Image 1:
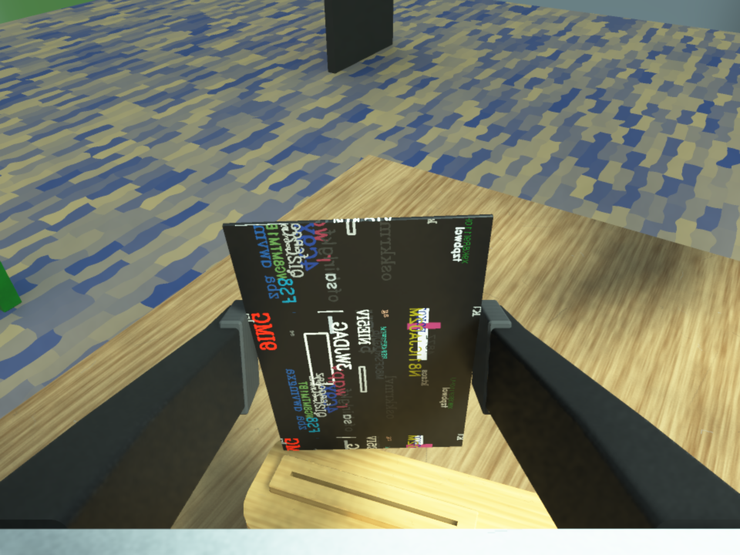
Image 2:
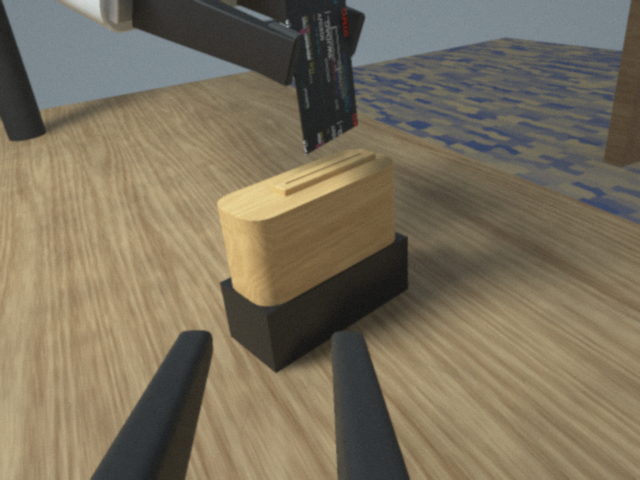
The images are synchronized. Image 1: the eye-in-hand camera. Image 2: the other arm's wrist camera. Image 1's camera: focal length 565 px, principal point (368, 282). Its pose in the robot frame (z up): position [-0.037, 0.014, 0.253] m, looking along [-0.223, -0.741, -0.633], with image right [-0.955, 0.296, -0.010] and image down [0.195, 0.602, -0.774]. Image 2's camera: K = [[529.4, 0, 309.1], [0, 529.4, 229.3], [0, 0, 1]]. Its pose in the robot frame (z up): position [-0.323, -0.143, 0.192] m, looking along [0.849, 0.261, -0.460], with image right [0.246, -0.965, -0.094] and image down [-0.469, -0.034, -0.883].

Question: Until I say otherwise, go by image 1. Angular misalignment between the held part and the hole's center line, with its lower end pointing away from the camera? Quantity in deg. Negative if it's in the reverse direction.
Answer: 4
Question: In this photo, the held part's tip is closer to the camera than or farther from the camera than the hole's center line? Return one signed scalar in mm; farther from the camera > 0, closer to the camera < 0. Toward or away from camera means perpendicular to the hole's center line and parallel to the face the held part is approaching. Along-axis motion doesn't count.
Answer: 6.7
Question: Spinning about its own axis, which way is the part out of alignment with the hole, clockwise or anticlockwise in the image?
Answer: It's out anticlockwise.
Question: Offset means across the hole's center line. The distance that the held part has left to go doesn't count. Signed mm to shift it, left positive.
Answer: 0.6 mm
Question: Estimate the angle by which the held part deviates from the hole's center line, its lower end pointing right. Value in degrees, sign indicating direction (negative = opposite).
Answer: 2
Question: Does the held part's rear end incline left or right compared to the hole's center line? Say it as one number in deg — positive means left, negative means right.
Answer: 2
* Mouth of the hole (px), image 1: (370, 497)
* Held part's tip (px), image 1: (372, 447)
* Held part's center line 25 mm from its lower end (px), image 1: (369, 399)
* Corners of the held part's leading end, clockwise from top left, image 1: (288, 448), (457, 444), (457, 447), (288, 450)
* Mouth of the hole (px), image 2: (325, 167)
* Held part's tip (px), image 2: (333, 139)
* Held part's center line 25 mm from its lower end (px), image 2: (327, 90)
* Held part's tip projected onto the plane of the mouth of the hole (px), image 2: (336, 169)
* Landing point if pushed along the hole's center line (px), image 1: (372, 478)
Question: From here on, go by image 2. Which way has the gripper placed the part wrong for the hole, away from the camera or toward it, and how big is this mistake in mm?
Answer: Toward the camera, 4.0 mm.
